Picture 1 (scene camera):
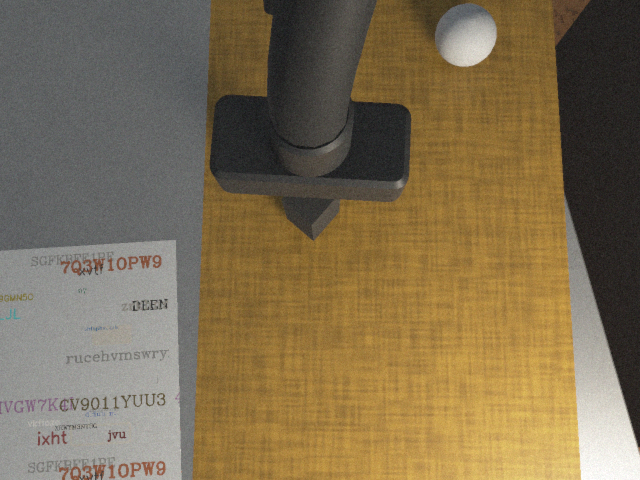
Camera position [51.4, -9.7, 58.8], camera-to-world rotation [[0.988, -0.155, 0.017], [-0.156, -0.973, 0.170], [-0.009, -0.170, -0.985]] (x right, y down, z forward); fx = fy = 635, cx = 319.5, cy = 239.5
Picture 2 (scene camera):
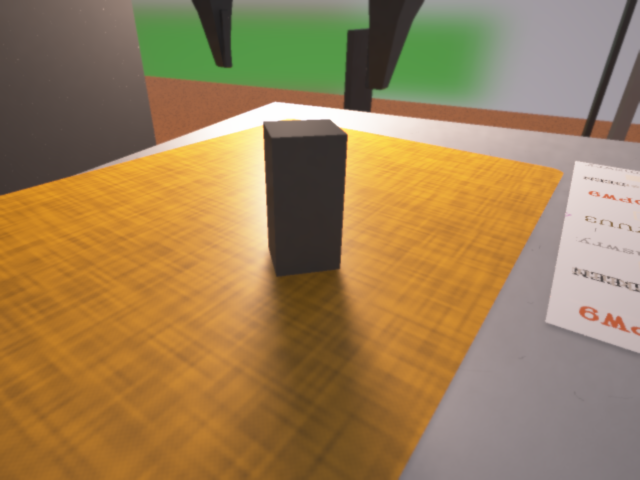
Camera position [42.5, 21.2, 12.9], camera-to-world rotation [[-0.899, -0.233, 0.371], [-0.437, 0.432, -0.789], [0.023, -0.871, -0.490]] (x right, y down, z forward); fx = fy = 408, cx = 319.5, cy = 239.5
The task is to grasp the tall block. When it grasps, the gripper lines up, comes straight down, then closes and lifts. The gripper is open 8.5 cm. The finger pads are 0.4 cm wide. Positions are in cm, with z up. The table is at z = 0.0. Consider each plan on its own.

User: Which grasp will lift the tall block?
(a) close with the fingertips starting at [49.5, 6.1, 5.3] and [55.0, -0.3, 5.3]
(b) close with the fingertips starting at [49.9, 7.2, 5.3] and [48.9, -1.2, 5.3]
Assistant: (a)

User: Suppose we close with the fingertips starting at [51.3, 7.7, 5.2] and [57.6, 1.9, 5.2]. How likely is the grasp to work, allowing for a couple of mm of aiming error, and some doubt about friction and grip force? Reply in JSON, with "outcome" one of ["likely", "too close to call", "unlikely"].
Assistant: {"outcome": "unlikely"}

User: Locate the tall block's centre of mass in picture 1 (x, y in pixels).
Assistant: [312, 206]

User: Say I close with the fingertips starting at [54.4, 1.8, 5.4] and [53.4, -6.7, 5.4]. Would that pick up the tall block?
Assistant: No

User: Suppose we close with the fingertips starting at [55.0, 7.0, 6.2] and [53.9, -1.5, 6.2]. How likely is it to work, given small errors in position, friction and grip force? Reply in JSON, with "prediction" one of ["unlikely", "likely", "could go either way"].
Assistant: {"prediction": "unlikely"}
